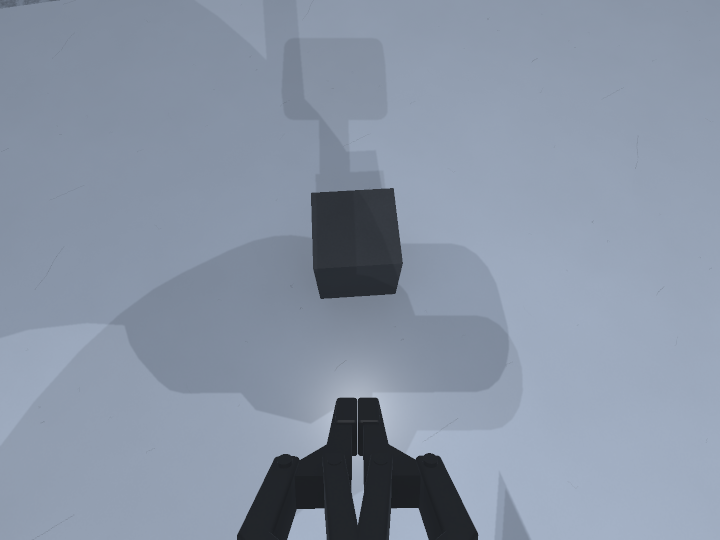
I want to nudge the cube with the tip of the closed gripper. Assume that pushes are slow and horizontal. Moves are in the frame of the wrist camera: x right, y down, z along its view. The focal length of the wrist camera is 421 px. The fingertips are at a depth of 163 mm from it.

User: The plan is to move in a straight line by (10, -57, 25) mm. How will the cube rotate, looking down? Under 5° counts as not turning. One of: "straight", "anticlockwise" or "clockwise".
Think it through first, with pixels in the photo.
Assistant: The push goes from (357, 414) to (380, 267).
In the photo, it goes mostly up.
The center of mass is at (355, 246).
The push's line passes right of the center of mass.
Pushing up, right of the center of mass, turns it counterclockwise.
Answer: anticlockwise
